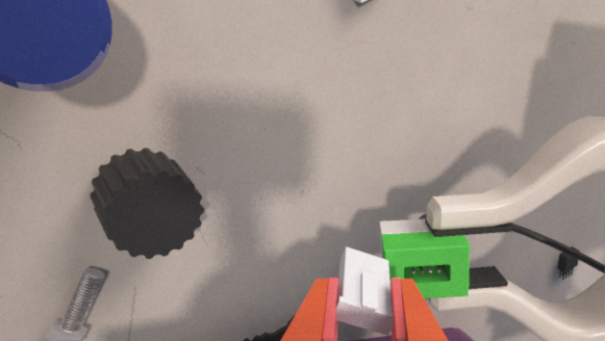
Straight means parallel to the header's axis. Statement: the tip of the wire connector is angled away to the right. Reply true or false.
true

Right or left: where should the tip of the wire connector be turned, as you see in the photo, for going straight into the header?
left

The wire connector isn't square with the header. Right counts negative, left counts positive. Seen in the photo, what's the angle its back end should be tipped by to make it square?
-2°

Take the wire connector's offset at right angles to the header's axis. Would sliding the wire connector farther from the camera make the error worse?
No

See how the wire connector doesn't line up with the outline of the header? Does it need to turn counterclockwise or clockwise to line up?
counterclockwise

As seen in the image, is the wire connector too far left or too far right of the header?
Too far left

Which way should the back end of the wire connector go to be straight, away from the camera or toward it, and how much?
Toward the camera, 5 degrees.

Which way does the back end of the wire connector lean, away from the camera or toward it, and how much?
Away from the camera, 5 degrees.

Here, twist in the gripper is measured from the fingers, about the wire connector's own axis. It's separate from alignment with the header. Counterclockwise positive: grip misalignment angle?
-21°
